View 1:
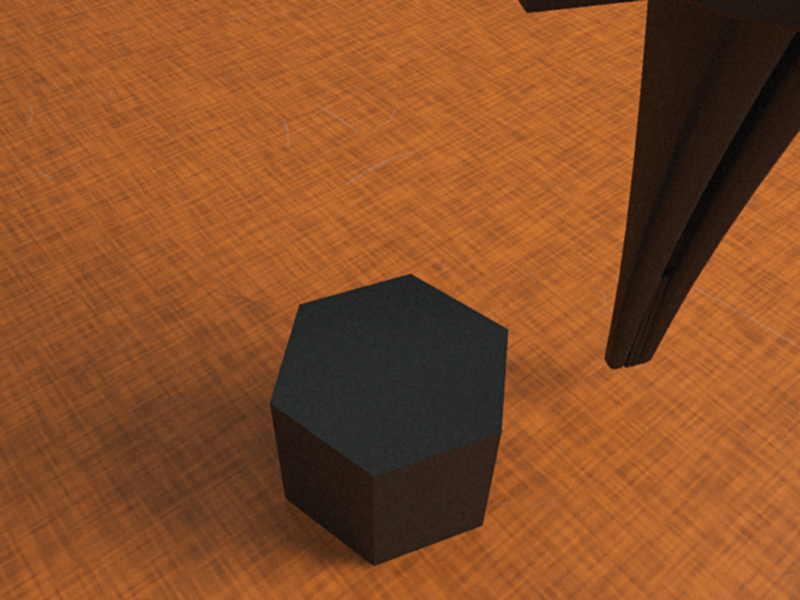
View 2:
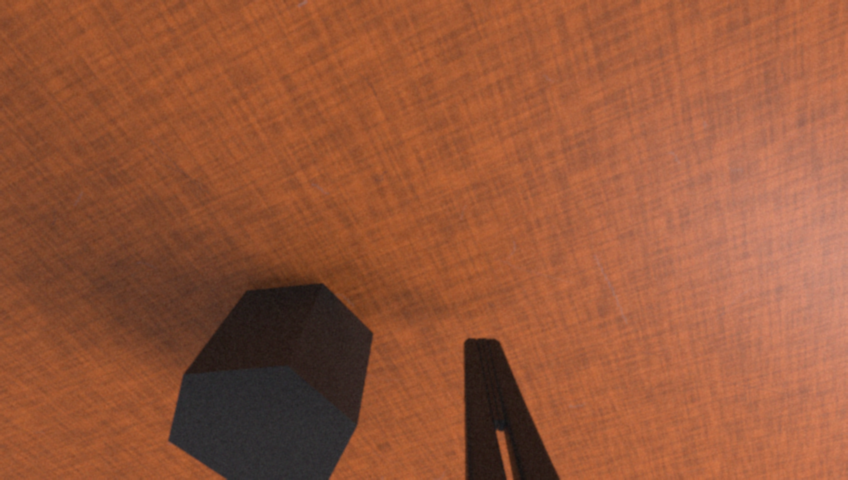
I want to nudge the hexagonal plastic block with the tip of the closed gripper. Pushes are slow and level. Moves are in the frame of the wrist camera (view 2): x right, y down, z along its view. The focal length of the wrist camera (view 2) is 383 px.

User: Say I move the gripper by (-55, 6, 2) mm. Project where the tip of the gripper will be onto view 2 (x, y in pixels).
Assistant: (336, 355)

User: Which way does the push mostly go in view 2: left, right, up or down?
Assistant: left

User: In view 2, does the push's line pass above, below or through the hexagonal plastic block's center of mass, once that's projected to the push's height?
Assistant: Through it

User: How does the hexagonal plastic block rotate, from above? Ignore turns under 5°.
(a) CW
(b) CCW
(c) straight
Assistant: c
